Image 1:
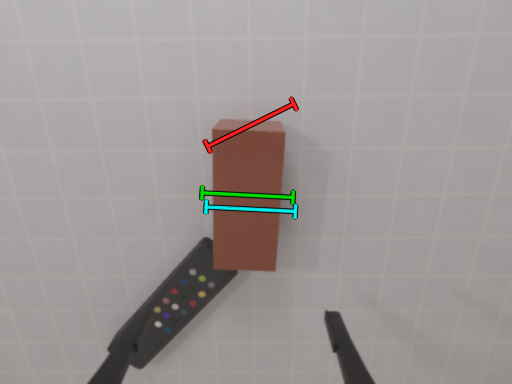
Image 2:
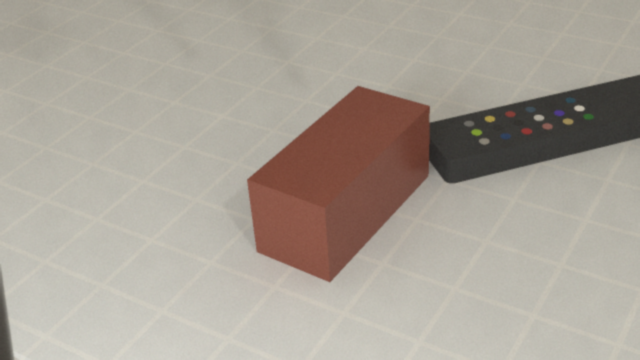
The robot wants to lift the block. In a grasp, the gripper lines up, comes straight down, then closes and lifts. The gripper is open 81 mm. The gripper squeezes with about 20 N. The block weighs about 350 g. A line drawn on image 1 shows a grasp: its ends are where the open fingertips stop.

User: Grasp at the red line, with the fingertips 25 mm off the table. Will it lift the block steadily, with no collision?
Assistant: No
